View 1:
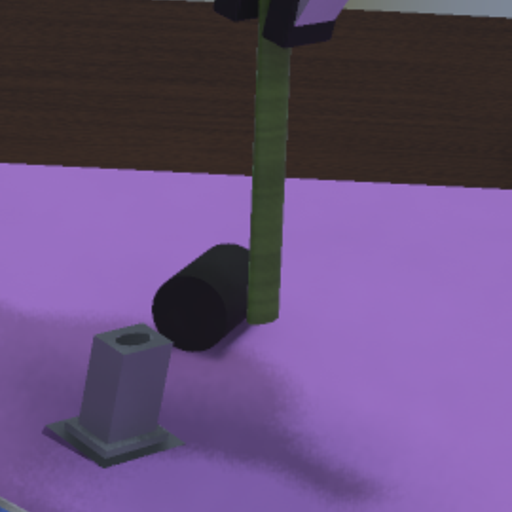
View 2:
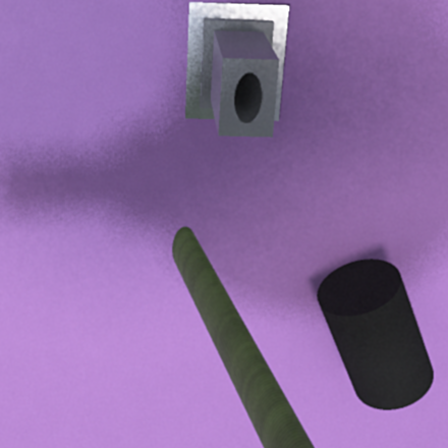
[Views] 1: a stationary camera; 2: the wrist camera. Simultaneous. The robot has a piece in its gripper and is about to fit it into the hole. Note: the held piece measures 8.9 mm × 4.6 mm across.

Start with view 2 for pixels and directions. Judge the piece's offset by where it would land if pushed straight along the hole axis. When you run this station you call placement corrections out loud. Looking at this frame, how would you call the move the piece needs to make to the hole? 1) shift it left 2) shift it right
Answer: 2

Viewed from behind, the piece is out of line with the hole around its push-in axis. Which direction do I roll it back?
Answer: Clockwise

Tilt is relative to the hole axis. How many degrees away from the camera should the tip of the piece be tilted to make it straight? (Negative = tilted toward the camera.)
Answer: 3°

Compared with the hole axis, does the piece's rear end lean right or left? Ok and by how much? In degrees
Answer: 12° right

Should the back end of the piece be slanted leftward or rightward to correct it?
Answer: It should be slanted leftward.

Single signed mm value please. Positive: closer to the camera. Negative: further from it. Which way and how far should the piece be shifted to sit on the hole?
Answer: 24.6

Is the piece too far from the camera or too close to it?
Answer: Too far from the camera, by 24.6 mm.

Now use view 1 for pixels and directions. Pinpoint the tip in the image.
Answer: (262, 321)

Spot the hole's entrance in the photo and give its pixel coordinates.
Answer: (133, 338)

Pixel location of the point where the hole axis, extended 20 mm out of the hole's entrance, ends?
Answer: (149, 253)

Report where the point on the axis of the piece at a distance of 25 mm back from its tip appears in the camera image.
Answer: (267, 207)

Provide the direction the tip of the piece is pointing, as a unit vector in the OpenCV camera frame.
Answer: [0.01, 0.96, 0.28]

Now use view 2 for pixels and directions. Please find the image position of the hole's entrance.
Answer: (248, 98)

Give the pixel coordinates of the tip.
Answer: (183, 247)

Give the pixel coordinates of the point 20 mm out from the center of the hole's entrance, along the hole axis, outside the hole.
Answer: (262, 138)

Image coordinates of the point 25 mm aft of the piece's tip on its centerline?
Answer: (224, 324)

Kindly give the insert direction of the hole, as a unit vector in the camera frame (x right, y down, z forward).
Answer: [-0.05, -0.39, 0.92]

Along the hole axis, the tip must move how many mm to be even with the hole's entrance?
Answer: 3.6 mm

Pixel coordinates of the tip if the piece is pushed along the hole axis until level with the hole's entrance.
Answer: (183, 237)

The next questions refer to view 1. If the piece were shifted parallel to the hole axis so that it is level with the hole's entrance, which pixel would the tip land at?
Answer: (259, 335)

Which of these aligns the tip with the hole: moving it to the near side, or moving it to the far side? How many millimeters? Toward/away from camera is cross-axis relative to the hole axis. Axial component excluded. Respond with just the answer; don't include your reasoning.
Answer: 13.5 mm to the near side

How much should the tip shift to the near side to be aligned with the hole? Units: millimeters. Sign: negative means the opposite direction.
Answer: 13.5
